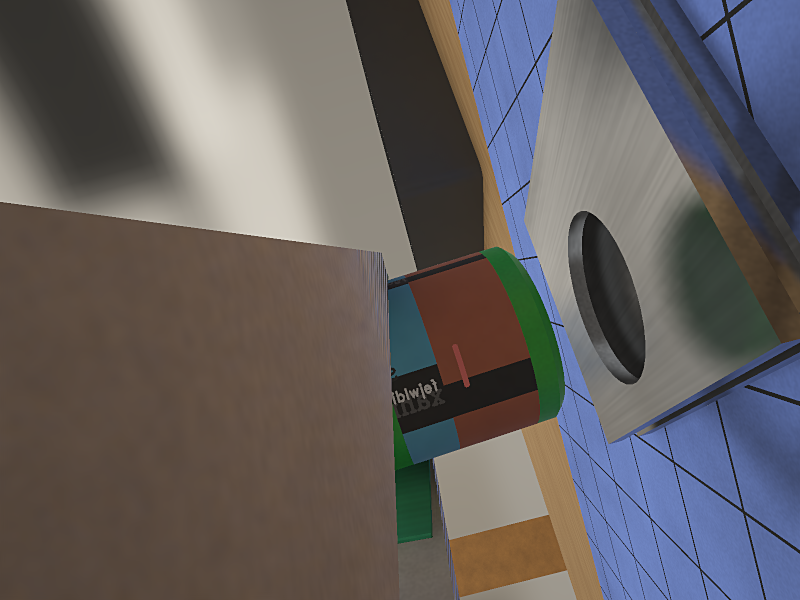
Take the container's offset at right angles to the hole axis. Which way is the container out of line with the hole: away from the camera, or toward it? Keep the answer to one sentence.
It is out of line toward the camera.
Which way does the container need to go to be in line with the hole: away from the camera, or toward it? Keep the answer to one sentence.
It needs to go away from the camera.
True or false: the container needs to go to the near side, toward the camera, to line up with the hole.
False
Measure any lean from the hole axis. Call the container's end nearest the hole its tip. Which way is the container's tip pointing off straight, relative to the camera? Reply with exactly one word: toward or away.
away
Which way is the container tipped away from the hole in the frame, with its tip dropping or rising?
rising
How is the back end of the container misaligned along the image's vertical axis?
Tilted down
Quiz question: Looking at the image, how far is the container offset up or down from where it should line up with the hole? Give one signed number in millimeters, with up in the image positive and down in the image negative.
-3 mm
